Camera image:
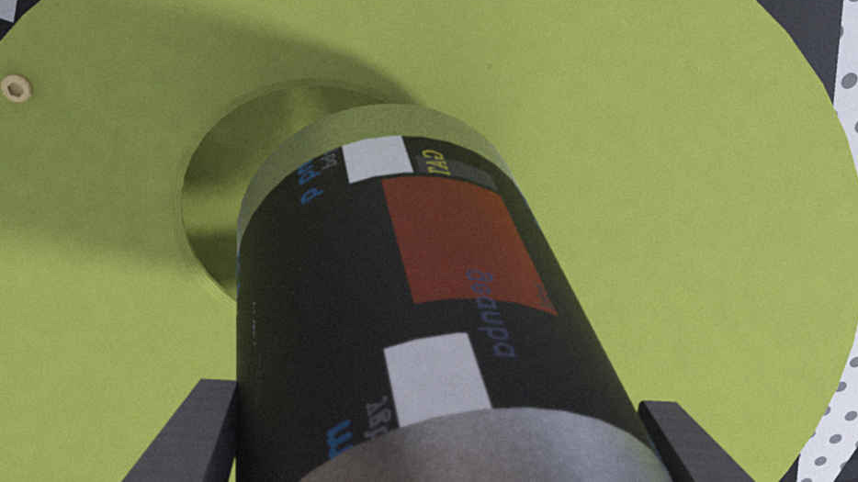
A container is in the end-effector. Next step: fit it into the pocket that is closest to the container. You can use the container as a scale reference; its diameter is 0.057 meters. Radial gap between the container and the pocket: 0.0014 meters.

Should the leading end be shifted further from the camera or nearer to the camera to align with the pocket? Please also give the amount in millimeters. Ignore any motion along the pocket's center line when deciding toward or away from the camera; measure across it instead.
Further, 5 mm
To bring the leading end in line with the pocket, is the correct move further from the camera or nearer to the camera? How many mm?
Further, 5 mm
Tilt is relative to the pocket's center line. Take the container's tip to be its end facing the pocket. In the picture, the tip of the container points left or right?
left
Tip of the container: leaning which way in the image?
Left
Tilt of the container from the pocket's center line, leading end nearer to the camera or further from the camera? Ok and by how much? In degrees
Nearer, 5.6°
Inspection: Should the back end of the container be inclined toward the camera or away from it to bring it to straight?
The back end should be inclined 5.6° toward the camera.
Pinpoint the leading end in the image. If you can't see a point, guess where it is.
[380, 227]
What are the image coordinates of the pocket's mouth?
[319, 218]
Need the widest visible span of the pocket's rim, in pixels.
276 px
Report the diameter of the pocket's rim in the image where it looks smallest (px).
241 px
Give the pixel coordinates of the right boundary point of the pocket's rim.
[455, 219]
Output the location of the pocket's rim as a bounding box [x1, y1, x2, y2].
[180, 88, 455, 330]
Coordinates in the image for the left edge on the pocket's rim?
[180, 217]
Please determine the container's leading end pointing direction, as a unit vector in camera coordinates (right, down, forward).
[-0.18, -0.56, 0.81]
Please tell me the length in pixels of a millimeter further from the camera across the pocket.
4.0
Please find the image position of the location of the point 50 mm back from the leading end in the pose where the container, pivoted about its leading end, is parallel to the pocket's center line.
[390, 385]
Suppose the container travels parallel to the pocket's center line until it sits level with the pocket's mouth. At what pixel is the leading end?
[378, 198]
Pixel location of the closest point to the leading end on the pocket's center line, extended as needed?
[317, 248]
